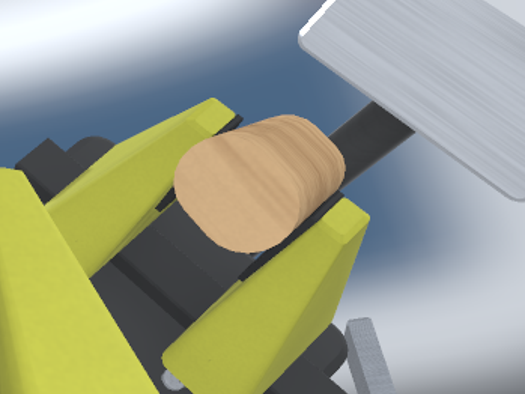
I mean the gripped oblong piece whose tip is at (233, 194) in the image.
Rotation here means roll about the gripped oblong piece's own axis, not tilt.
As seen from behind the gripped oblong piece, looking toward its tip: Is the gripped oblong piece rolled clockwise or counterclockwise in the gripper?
Counterclockwise
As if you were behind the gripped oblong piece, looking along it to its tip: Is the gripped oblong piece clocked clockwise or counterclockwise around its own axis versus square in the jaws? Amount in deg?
8° counterclockwise
